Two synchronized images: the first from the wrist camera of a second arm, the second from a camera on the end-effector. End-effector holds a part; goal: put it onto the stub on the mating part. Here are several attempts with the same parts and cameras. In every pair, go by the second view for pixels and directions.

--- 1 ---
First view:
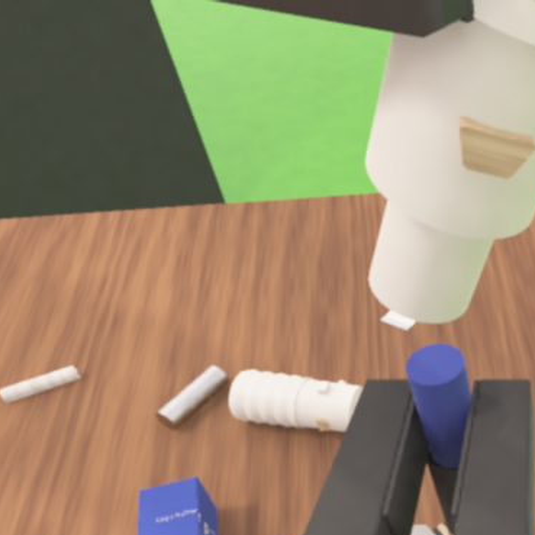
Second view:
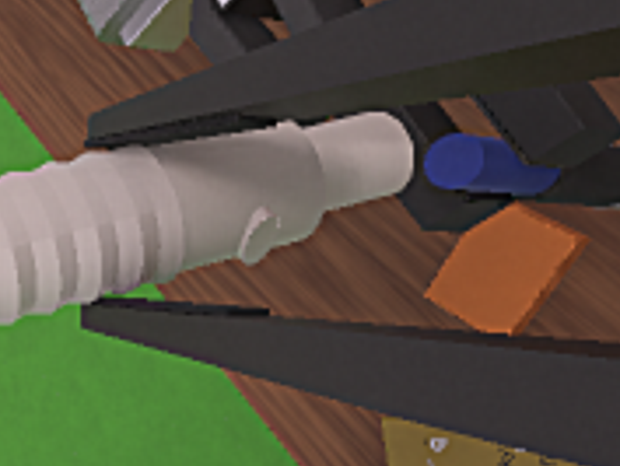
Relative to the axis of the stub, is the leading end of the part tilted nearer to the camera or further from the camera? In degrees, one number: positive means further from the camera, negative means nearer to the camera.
-15.3
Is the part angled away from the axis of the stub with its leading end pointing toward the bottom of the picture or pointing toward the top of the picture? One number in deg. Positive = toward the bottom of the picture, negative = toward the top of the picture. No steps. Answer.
-18.7
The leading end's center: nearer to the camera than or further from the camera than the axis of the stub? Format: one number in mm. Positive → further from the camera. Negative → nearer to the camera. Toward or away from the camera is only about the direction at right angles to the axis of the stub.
1.7

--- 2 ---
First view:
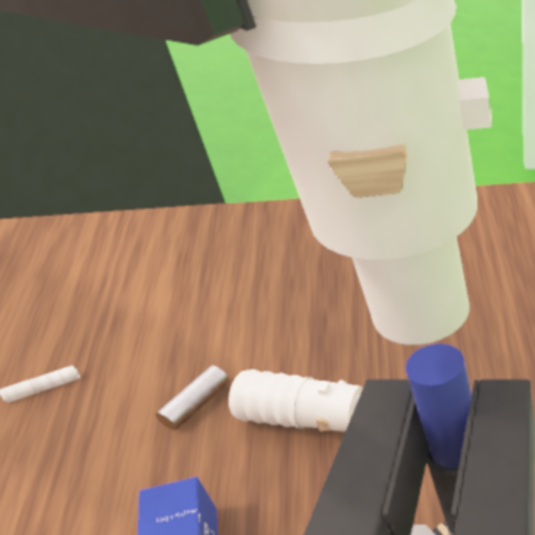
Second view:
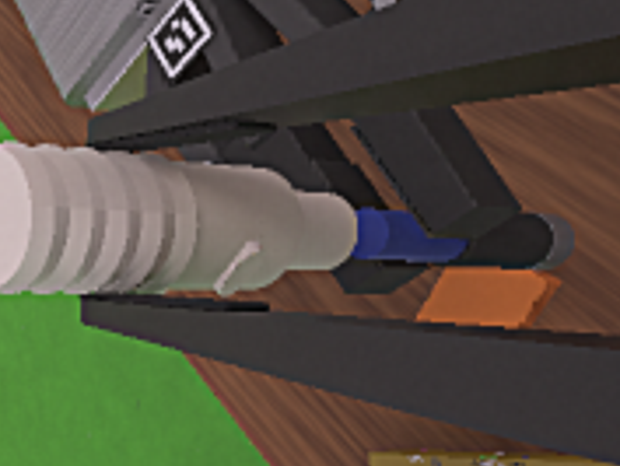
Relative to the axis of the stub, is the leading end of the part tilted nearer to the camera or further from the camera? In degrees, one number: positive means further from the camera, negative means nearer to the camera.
0.0
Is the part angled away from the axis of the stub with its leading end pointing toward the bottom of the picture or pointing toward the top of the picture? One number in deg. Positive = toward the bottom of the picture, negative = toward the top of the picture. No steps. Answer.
0.0
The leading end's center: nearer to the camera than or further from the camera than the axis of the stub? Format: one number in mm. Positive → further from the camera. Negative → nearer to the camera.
0.0

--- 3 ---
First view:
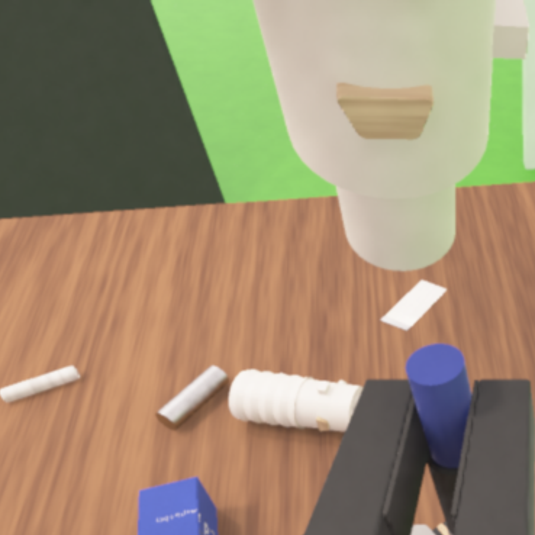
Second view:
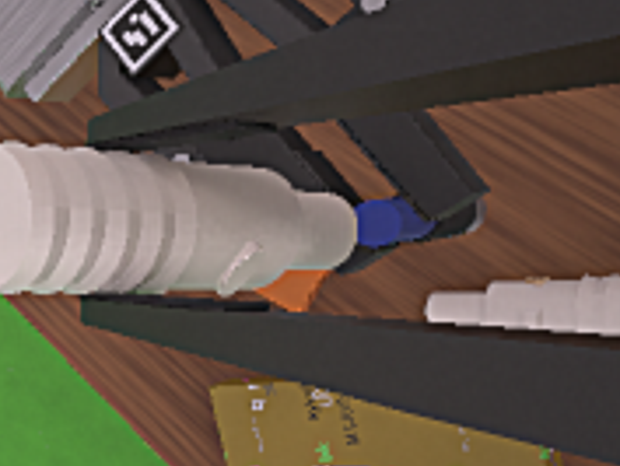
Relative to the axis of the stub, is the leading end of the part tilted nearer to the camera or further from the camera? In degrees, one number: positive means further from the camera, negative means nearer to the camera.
-16.8
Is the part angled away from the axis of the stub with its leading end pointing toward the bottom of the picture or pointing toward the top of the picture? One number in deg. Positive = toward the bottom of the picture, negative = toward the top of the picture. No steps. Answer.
8.2
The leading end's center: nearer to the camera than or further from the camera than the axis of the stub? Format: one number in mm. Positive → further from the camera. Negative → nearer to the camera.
0.1
